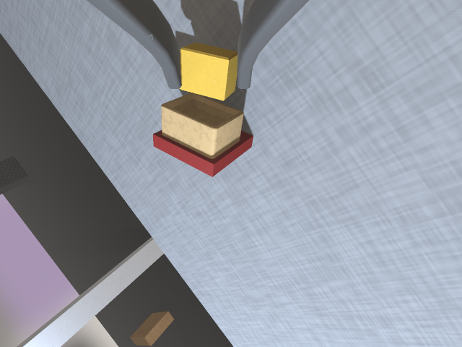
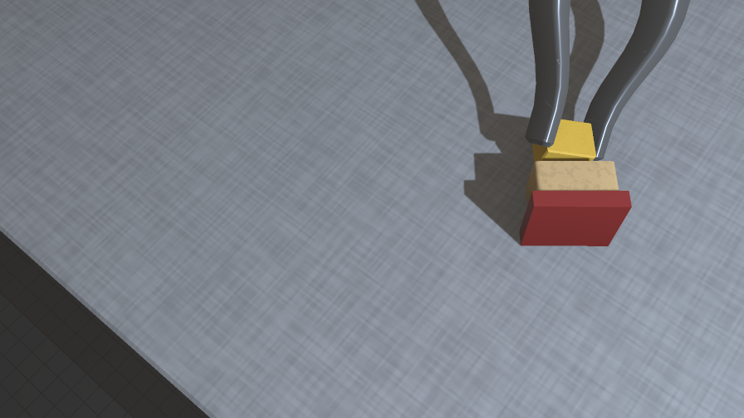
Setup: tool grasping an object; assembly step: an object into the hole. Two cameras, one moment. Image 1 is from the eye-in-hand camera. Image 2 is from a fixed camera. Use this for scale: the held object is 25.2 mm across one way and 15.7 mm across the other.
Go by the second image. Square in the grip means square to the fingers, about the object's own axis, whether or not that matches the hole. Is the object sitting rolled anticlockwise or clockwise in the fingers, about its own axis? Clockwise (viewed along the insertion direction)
Clockwise
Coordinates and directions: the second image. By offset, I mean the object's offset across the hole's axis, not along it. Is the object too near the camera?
No
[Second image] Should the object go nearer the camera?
Yes
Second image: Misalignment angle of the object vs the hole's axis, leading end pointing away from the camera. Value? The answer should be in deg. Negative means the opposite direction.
-1
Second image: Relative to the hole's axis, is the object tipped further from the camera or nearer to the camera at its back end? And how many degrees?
1° further
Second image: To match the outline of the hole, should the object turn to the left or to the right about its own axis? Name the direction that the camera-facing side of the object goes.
Left
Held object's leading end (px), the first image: (207, 91)
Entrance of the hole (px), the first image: (203, 108)
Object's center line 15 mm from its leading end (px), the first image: (209, 62)
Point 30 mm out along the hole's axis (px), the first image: (206, 51)
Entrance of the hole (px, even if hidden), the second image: (568, 175)
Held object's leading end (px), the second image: (565, 162)
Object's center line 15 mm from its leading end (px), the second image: (561, 137)
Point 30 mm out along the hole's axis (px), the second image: (561, 124)
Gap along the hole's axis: 9.1 mm
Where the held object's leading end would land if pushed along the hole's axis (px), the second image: (567, 178)
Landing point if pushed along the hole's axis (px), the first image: (206, 106)
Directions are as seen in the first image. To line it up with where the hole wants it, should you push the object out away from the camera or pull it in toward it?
Pull in
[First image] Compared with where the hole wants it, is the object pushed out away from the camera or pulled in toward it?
Pushed out
